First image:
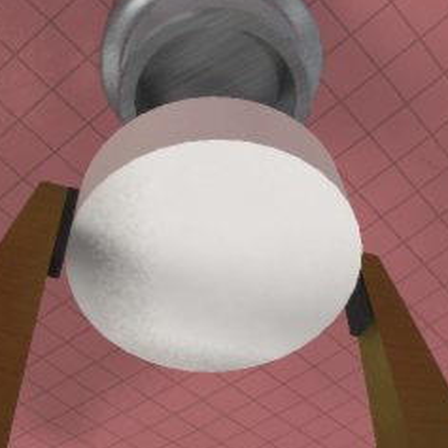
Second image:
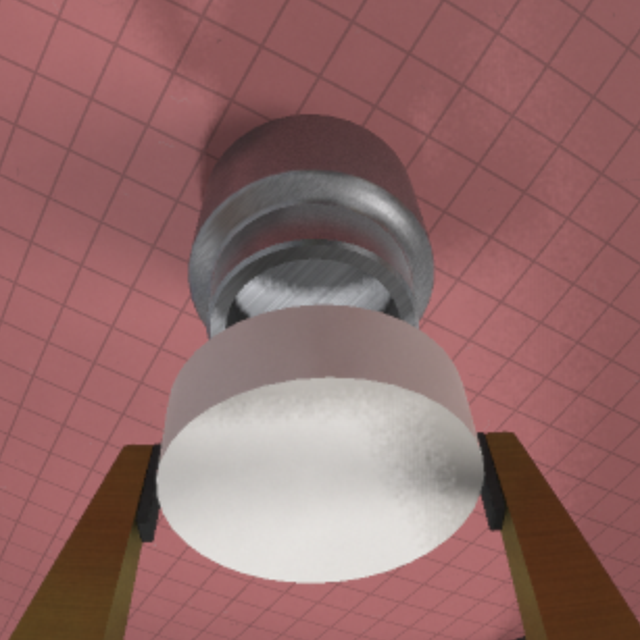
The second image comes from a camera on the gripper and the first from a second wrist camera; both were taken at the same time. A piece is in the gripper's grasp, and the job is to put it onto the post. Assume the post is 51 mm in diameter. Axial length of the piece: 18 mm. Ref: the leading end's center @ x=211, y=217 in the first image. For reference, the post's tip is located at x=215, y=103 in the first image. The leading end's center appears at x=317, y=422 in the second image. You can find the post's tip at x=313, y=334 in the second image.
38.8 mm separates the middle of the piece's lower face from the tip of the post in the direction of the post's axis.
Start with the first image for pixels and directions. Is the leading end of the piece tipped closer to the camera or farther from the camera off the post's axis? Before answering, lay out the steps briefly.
If it were straight, the piece would be seen about 37° from end-on
It's seen about 34° from end-on
Its tail end leans 37 - 34 = 3° closer to the camera, so its leading end points farther from the camera
=> farther
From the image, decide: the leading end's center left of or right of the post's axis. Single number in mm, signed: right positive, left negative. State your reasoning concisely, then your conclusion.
Leading end at x=211, y=217, post at x=215, y=103
Gap along the axis ≈ 38.8 mm
Pushed straight on, it lands at x=205, y=129
Its miss has a component of 12.4 px left
Scale that way ≈ 3.87 px/mm
Offset = 12.4 / 3.87 = 3.2 mm
=> -3.2
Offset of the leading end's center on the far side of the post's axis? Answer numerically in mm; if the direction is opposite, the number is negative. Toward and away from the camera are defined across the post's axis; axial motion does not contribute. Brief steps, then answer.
The first image: leading end at x=211, y=217, post at x=215, y=103
The second image: leading end at x=317, y=422, post at x=313, y=334
Let g be the gap along the axis, d the offset away from the first image's camera, and s the offset to the right in the first image
s ≈ -3.2 mm
In the first image it looks 24.2 mm out along the axis: 0.46 g + 0.89 d + 0.02 s = 24.2
In the second image it looks 16.8 mm out along the axis: 0.6 g - 0.74 d + 0.3 s = 16.8
Solving: g = 38.6 mm, d = 7.3 mm
=> 7.3
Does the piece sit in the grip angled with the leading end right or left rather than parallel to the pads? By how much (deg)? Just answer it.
1 deg right
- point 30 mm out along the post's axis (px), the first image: x=222, y=165
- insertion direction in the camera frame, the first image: [0.02, -0.40, 0.92]
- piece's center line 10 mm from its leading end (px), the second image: x=319, y=461
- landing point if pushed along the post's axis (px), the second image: x=313, y=306
